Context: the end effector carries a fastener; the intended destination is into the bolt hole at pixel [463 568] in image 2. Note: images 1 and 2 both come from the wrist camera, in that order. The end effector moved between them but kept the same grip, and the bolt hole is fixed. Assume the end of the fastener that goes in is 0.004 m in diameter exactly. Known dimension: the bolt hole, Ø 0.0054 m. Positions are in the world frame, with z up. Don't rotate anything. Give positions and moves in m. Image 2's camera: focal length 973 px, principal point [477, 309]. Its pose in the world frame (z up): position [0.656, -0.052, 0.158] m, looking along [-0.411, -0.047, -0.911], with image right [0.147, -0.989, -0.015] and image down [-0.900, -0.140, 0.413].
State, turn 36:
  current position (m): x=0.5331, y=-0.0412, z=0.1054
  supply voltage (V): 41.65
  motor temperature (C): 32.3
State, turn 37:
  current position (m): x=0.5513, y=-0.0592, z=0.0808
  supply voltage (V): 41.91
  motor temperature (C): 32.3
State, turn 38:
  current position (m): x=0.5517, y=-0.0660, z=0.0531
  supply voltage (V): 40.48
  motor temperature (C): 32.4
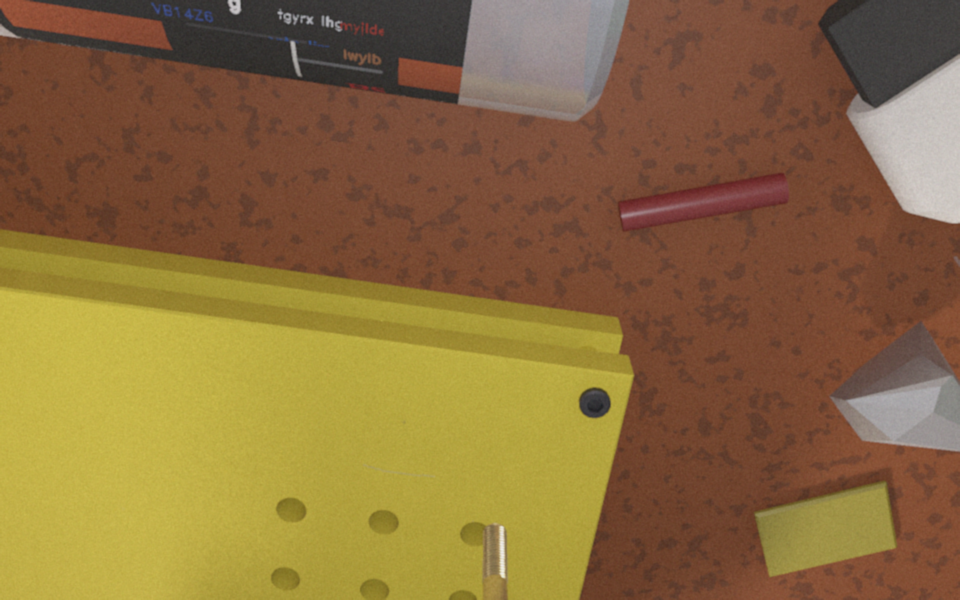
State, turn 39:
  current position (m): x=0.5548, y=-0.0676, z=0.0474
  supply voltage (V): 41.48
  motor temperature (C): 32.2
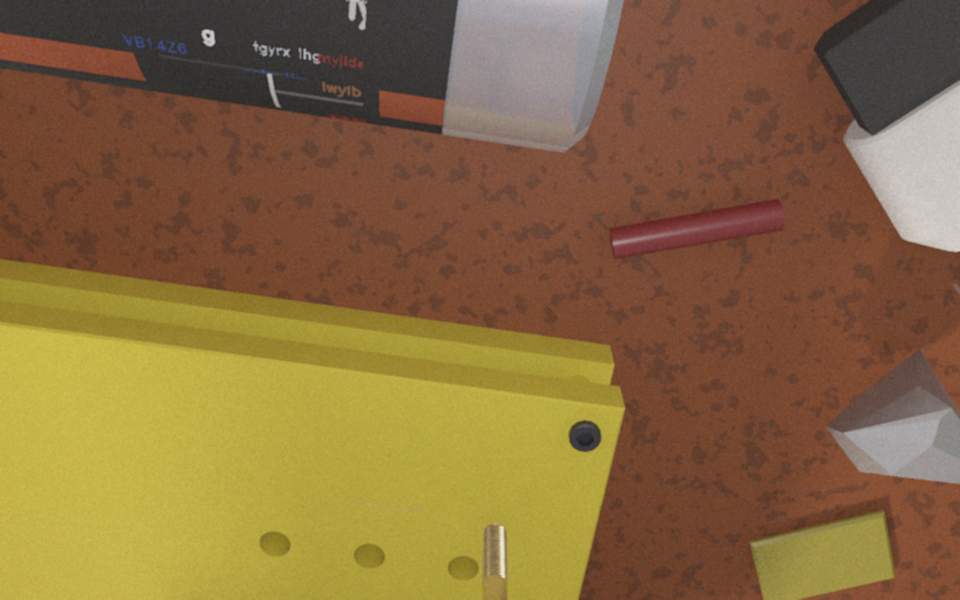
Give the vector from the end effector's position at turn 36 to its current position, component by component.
x=0.0217, y=-0.0264, z=-0.0580
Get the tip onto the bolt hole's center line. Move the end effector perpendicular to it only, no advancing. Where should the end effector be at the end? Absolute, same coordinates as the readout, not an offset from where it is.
x=0.5442, y=-0.0637, z=0.0474
